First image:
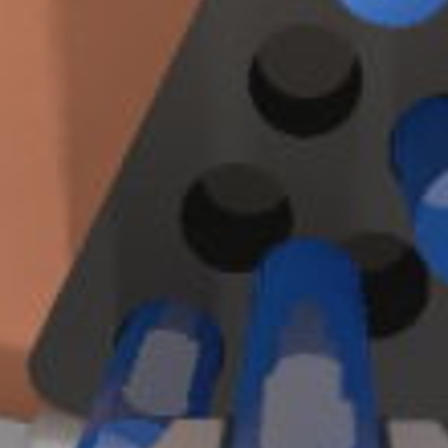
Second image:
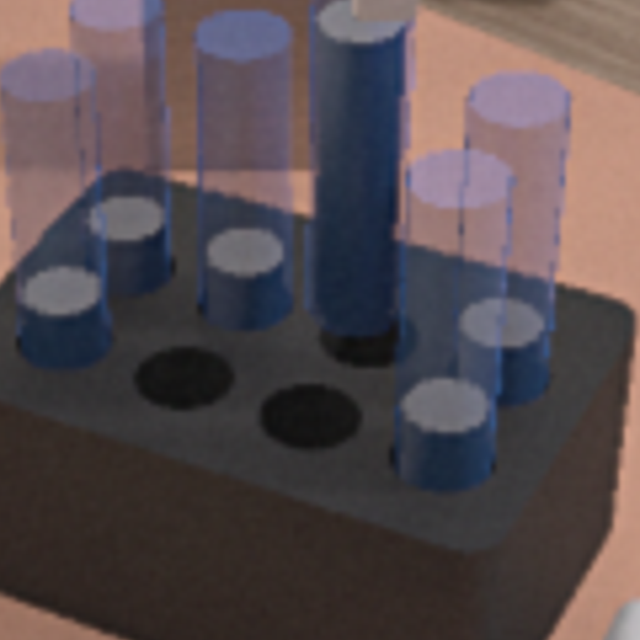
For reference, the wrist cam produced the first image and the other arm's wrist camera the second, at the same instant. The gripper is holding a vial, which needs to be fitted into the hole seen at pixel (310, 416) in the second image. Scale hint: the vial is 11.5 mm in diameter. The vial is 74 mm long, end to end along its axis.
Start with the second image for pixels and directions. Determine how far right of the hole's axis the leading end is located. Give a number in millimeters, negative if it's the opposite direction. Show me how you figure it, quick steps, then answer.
Leading end at (354, 310), hole at (310, 416)
Gap along the axis ≈ 10.2 mm
Pushed straight in, it lands at (352, 375)
Its miss has a component of 41.6 px right
Scale that way ≈ 8.17 px/mm
Offset = 41.6 / 8.17 = 5.1 mm
Answer: 5.1

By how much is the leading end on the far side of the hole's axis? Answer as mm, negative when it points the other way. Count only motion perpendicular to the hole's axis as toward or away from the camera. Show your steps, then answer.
The second image: leading end at (354, 310), hole at (310, 416)
The first image: leading end at (307, 288), hole at (236, 218)
Let g be the gap along the axis, d the offset away from the second image's camera, and s the offset to the right in the second image
s ≈ 5.1 mm
In the second image it looks 13.1 mm out along the axis: 0.76 g + 0.65 d - 0.01 s = 13.1
In the first image it looks 8.9 mm across the axis (right is positive): 0.99 d + 0.17 s = 8.9
Solving: g = 10.4 mm, d = 8.1 mm
Answer: 8.1

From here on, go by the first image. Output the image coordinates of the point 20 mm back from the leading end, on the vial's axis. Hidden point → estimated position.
(306, 340)

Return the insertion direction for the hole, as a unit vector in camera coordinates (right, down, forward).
[0.00, -0.19, 0.98]

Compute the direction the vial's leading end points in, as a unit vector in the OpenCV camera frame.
[0.00, -0.19, 0.98]

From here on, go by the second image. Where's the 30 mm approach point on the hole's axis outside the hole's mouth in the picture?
(312, 218)

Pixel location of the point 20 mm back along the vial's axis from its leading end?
(358, 176)

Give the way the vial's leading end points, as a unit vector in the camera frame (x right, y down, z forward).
[0.10, 0.76, 0.64]

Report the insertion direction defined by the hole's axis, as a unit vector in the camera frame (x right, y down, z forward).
[0.10, 0.76, 0.64]

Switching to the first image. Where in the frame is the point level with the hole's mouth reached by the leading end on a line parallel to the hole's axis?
(307, 266)
